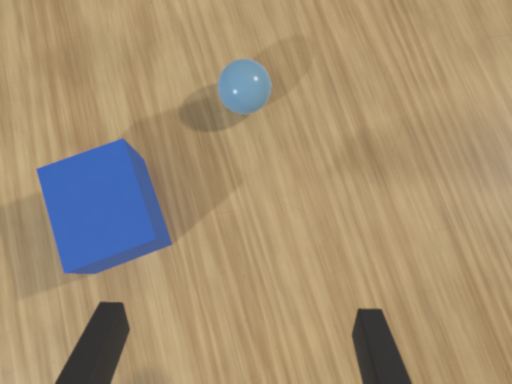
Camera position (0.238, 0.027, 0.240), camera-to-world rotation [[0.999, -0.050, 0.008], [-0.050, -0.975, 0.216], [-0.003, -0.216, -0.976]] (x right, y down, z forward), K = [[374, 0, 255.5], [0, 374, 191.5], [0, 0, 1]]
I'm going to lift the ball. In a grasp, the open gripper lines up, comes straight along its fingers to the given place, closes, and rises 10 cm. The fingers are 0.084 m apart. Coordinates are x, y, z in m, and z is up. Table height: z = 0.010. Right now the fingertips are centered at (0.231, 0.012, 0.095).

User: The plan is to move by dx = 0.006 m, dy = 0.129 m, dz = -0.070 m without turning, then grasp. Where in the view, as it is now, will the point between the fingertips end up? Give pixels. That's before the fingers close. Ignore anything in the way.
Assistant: (245, 89)

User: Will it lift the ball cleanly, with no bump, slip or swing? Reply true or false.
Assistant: true
